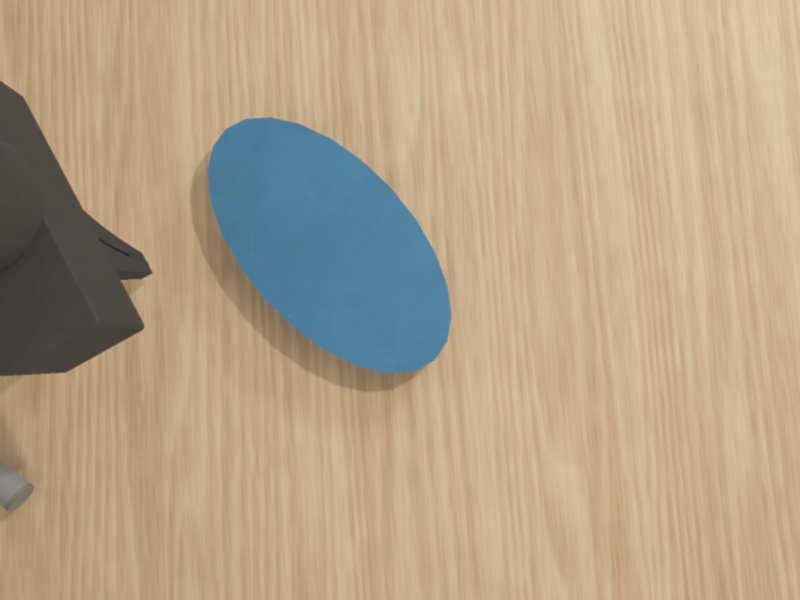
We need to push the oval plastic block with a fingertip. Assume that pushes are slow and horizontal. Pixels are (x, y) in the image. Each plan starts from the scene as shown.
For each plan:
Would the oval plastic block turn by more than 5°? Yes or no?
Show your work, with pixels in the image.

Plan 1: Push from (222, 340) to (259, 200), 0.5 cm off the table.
Center of mass: (330, 245)
Looking along the push, its line passes 4.5 cm left of the center of mass.
Pushing on the left turns it clockwise.
Answer: Yes

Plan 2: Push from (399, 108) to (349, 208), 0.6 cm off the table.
Center of mass: (330, 245)
The line of the push goes through the center of mass.
That leaves almost no lever to turn it.
Answer: No

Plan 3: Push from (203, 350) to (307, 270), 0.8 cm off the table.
Center of mass: (330, 245)
Looking along the push, its line passes 0.3 cm right of the center of mass.
That leaves almost no lever to turn it.
Answer: No
